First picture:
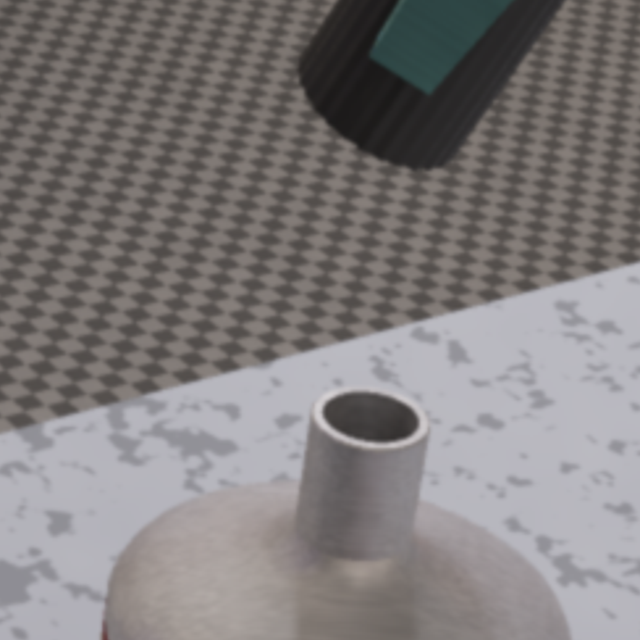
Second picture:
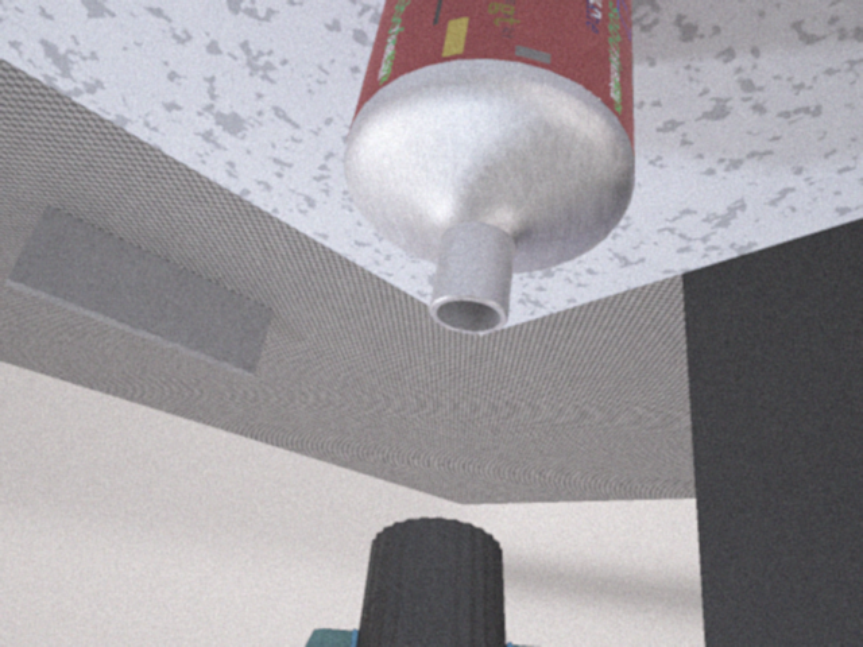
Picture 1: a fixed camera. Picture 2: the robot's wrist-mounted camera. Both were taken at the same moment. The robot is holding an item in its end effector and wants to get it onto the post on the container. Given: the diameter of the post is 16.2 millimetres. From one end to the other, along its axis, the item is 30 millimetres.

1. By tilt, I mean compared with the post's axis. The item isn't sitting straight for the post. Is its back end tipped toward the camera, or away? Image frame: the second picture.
Toward

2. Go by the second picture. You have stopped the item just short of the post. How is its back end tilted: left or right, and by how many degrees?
Right, 4°

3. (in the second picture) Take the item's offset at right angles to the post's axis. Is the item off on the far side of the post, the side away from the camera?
Yes

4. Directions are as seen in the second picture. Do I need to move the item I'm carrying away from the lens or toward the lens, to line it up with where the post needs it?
I need to move it toward the lens.
